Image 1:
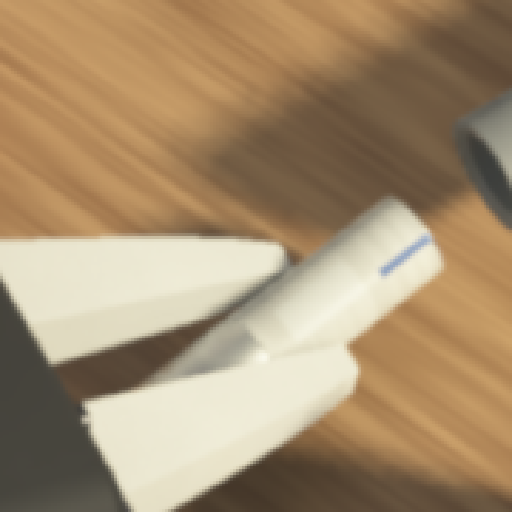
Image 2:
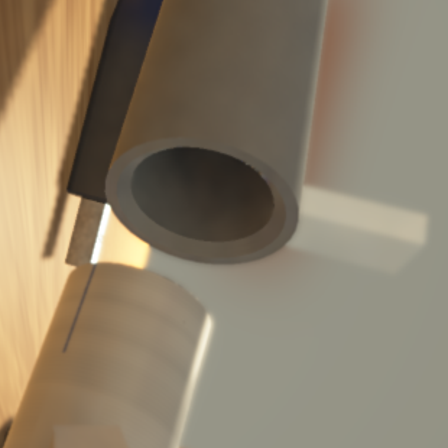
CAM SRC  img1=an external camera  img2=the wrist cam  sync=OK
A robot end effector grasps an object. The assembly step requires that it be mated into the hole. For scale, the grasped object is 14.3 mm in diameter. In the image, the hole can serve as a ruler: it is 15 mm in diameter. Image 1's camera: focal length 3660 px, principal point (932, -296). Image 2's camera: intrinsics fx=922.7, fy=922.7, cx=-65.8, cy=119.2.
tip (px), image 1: (414, 233)
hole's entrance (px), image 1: (487, 176)
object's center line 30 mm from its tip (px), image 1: (261, 351)
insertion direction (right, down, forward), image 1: [0.79, -0.44, 0.43]
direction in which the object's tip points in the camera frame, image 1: [0.71, -0.53, 0.45]
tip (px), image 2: (138, 300)
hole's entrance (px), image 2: (198, 205)
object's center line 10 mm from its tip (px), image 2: (108, 393)
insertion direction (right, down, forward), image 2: [0.35, -0.69, 0.64]
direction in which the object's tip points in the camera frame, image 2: [0.39, -0.75, 0.54]
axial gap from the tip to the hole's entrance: 1.4 cm
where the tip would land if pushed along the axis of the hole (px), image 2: (165, 196)
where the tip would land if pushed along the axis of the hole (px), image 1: (489, 189)

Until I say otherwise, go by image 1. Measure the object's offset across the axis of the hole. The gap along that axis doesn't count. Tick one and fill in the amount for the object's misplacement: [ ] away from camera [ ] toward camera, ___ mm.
Away from camera, 3 mm

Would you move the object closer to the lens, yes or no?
Yes

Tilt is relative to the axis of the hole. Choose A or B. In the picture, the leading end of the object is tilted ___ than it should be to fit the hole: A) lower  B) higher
B

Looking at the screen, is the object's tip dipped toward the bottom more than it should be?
No

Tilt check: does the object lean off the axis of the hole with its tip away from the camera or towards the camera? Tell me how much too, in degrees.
away, 1°

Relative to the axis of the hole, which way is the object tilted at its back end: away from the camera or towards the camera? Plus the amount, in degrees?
towards, 1°
